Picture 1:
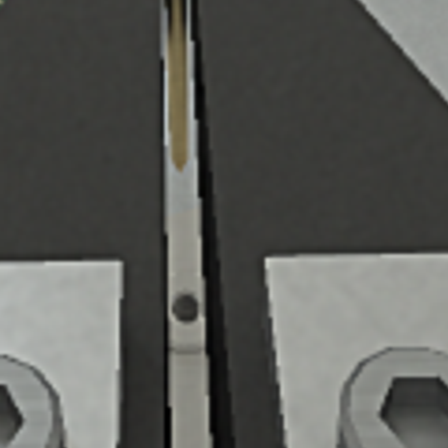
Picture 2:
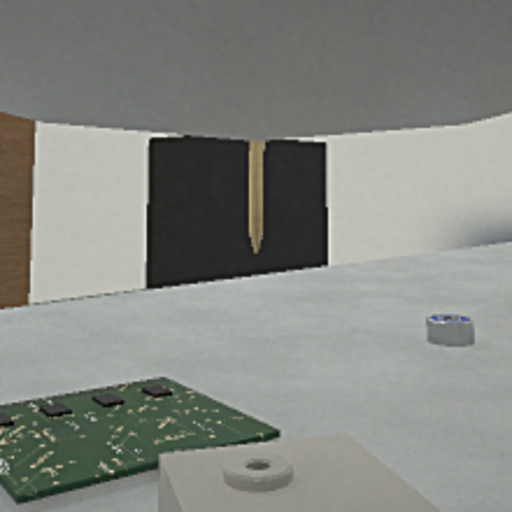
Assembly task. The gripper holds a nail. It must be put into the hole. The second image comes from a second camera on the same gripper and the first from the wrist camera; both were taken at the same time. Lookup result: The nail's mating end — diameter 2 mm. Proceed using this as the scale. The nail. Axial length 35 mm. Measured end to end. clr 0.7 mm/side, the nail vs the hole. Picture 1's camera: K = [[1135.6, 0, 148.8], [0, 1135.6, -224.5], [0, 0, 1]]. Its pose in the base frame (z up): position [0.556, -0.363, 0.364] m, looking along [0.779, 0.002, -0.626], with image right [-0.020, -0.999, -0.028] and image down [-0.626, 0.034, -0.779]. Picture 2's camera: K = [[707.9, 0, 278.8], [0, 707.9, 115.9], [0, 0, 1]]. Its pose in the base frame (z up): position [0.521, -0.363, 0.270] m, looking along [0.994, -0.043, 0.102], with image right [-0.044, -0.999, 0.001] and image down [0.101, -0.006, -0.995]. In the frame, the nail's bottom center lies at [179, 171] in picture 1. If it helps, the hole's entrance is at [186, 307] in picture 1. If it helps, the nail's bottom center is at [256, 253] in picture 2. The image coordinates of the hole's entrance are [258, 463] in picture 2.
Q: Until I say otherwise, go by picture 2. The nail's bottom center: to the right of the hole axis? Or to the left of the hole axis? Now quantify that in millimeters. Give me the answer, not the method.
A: 0.4 mm left
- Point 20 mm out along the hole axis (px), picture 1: [184, 215]
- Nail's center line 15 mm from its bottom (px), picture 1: [178, 81]
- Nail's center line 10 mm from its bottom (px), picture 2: [256, 181]
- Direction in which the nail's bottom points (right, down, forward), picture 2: [0.00, 0.99, -0.10]
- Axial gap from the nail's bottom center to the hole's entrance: 28.1 mm
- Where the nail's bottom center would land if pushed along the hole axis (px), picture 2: [255, 463]
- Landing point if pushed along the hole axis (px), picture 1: [182, 306]
